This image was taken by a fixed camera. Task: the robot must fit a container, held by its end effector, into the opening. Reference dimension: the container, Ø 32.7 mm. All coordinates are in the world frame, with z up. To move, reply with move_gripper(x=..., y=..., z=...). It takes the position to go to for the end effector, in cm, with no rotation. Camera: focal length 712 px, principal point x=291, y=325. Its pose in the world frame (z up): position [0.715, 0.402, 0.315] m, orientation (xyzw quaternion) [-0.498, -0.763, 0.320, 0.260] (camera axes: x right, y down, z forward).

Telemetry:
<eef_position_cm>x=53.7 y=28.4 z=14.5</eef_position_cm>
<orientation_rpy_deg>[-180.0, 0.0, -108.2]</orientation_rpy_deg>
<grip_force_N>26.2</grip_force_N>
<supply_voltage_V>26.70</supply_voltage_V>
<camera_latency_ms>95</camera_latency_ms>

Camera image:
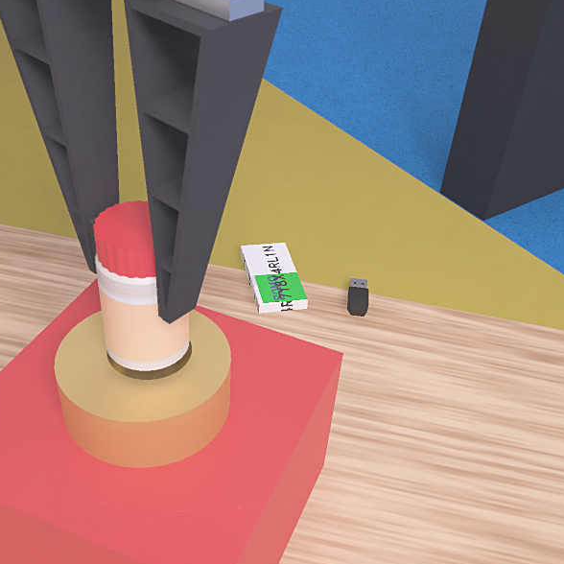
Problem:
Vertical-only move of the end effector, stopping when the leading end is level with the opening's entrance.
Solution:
move_gripper(x=53.7, y=28.4, z=14.2)
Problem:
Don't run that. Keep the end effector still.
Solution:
move_gripper(x=53.7, y=28.4, z=14.5)
